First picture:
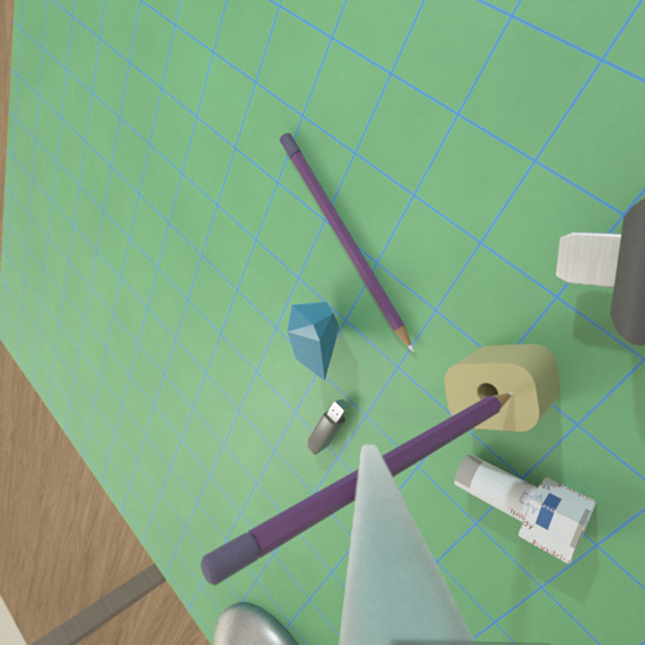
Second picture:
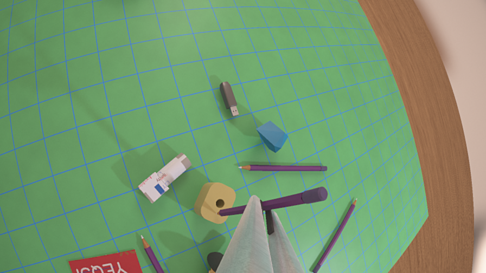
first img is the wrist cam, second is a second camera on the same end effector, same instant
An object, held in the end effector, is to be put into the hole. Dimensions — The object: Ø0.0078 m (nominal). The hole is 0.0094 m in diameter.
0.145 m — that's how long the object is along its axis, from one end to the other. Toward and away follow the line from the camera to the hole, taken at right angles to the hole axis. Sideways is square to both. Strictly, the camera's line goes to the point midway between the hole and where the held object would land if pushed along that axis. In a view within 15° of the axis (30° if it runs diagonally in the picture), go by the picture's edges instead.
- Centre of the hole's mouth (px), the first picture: [487, 393]
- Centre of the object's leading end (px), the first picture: [512, 392]
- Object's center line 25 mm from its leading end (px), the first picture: [478, 412]
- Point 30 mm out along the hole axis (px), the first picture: [458, 418]
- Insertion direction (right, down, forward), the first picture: [0.63, -0.23, 0.75]
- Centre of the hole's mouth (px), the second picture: [220, 203]
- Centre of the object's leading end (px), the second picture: [216, 213]
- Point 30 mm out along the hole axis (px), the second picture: [230, 206]
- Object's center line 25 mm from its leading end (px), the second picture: [226, 212]
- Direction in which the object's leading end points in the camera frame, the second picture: [-0.48, 0.34, 0.81]
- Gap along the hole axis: 0.02 cm
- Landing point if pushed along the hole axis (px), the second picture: [216, 213]
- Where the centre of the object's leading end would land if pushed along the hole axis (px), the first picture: [513, 392]
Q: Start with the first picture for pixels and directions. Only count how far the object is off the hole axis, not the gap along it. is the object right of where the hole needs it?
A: yes
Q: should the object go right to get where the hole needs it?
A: no
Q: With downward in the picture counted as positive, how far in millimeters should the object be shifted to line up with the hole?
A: +3.5 mm
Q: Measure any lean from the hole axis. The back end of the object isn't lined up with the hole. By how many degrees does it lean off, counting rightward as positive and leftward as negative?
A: -11°
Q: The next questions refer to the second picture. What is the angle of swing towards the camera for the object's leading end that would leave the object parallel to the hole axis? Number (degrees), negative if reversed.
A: -1
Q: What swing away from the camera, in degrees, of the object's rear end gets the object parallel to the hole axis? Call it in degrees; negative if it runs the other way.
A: -1
